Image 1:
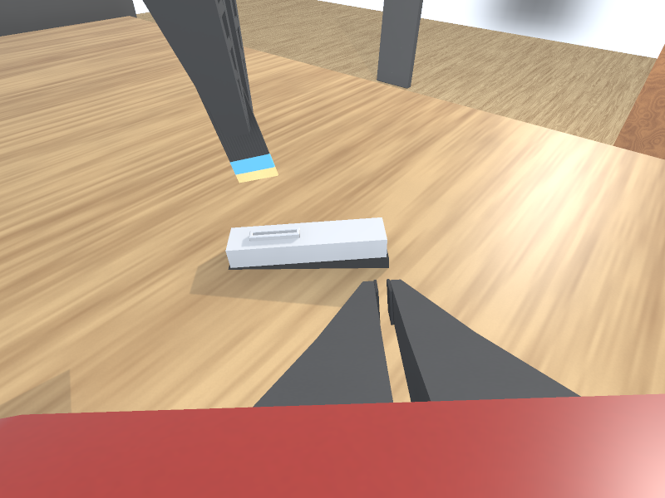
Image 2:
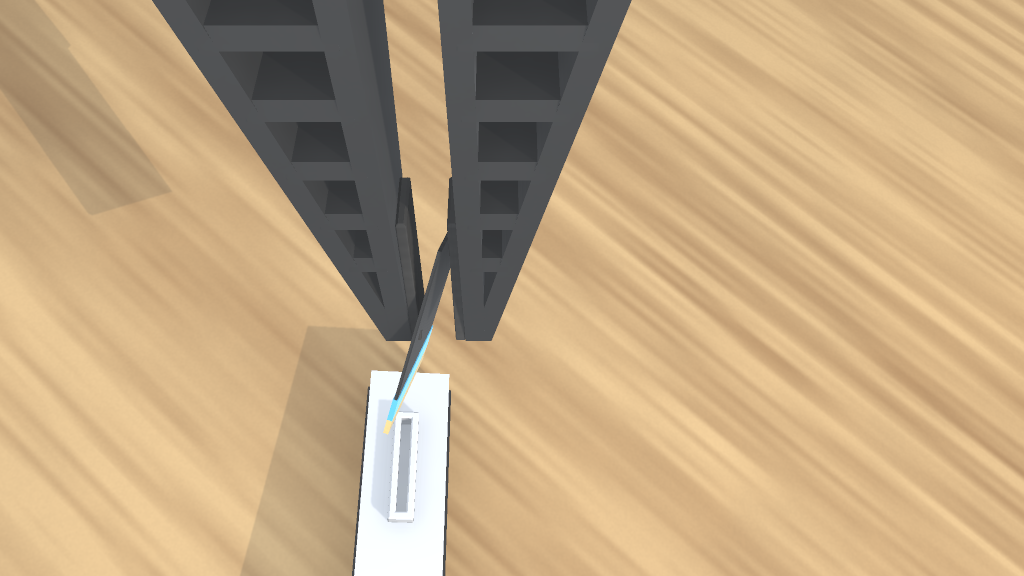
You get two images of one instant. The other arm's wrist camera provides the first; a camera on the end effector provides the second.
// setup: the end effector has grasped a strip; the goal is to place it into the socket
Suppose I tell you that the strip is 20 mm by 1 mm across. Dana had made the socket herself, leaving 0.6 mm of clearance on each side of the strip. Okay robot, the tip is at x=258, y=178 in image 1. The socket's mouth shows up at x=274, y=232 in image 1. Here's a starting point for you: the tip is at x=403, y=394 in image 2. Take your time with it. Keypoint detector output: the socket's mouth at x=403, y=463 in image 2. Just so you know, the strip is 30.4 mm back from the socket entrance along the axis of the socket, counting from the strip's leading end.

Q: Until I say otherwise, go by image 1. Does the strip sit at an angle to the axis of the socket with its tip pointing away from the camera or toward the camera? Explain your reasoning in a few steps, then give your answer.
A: Tip at x=258, y=178
10 mm back along its center line: x=249, y=157
If it were straight, that would be at x=254, y=158
The difference has a component of 2.2 px away from the camera
At about 1.08 px/mm, that's 2.2 / 1.08 = 2.0 mm
Its back end leans asin(2.0 / 10) = 12° that way, so its tip points toward the camera
Answer: toward
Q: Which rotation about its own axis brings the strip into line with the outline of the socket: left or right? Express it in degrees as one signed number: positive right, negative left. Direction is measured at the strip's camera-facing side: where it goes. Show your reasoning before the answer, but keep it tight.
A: Across its tip, its midline runs from x=239, y=182 to x=278, y=175
Matched to the socket, that would run from x=237, y=185 to x=279, y=172
So it's rolled about 18° left
Answer: 18
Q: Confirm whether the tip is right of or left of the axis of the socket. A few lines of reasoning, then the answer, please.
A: Tip at x=258, y=178, socket at x=274, y=232
Gap along the axis ≈ 30.4 mm
Pushed straight in, it lands at x=269, y=233
Its miss has a component of 5.1 px left
Scale that way ≈ 2.07 px/mm
Offset = 5.1 / 2.07 = 2.5 mm
Answer: left
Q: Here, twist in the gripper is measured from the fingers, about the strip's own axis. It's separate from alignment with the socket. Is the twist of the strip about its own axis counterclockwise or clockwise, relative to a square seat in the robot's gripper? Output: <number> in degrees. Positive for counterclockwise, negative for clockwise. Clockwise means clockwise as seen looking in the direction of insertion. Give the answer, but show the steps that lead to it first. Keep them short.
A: Across its tip, its midline runs from x=239, y=182 to x=278, y=175
Square in the fingers, that would run from x=237, y=184 to x=279, y=172
So it's rolled about 15° clockwise
Answer: -15
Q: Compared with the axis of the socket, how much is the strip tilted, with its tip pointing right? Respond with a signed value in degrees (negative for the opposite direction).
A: 12
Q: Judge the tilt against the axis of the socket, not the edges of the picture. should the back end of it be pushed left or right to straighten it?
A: right
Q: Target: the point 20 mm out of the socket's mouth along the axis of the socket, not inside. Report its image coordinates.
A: x=267, y=197
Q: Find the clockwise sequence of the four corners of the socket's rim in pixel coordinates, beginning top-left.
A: x=252, y=232, x=296, y=229, x=296, y=232, x=252, y=235
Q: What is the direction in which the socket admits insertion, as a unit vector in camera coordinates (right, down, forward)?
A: [0.06, 0.76, 0.65]
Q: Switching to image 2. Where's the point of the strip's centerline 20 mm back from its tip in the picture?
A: x=425, y=324
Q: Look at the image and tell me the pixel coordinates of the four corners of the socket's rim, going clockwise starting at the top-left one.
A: x=401, y=417, x=411, y=417, x=406, y=511, x=395, y=510
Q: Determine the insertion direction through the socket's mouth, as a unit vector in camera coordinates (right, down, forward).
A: [-0.11, 0.51, 0.85]
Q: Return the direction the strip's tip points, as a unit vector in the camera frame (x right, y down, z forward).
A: [-0.26, 0.69, 0.68]
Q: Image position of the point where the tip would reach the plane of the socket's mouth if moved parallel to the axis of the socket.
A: x=401, y=452
